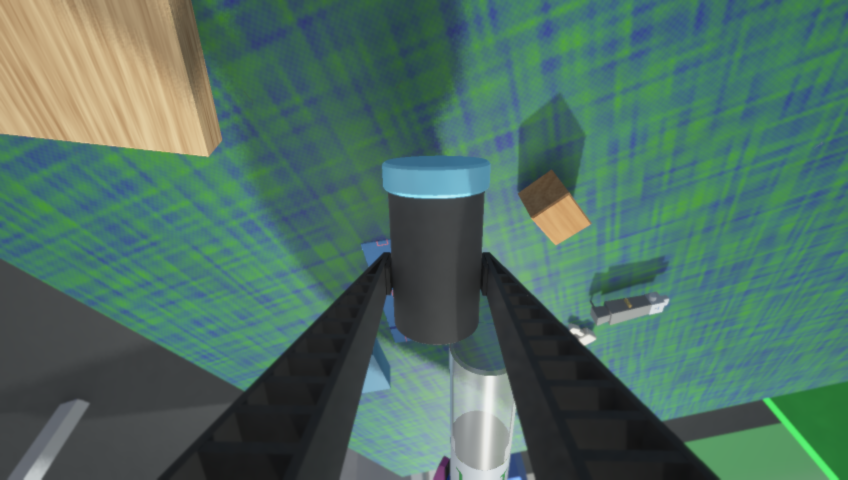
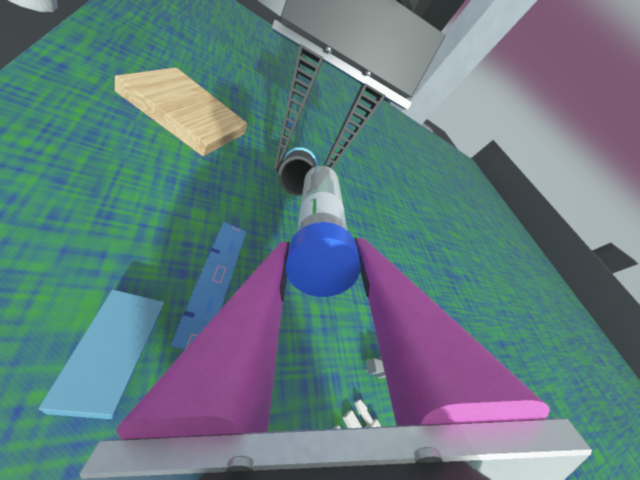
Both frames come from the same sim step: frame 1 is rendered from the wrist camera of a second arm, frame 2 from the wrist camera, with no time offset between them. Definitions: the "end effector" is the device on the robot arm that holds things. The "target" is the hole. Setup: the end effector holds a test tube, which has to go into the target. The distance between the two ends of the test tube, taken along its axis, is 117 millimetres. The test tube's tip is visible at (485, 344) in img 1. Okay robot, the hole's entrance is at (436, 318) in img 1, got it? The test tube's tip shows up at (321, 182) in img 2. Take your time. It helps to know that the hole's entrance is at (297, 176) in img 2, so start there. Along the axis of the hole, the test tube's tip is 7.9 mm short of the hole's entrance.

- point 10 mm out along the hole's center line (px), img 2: (297, 179)
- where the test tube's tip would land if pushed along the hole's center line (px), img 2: (321, 180)
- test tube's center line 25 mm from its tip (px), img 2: (321, 193)
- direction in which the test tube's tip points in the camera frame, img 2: [0.00, -0.53, 0.85]
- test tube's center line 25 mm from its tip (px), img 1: (483, 389)
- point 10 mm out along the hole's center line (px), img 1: (436, 339)
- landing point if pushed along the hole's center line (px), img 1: (486, 327)

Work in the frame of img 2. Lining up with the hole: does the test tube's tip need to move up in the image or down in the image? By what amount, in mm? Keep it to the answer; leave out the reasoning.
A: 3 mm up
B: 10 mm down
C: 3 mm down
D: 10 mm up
A

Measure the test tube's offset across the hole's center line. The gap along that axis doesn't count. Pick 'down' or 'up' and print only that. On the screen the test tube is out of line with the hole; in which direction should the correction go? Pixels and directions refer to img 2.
up
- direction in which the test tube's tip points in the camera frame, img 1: [-0.04, -0.90, -0.44]

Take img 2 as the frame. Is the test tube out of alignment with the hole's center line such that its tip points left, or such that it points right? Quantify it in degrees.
2.0° right

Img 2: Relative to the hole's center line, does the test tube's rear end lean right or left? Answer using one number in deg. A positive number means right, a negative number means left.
-2.0

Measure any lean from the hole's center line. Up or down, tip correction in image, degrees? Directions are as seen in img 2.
Down 6.9°

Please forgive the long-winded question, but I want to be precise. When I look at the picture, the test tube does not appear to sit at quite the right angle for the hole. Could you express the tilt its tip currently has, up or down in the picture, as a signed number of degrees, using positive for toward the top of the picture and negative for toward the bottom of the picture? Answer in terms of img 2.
+6.9°

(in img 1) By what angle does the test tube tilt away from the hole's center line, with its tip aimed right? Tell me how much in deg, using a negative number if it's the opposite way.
-0.6
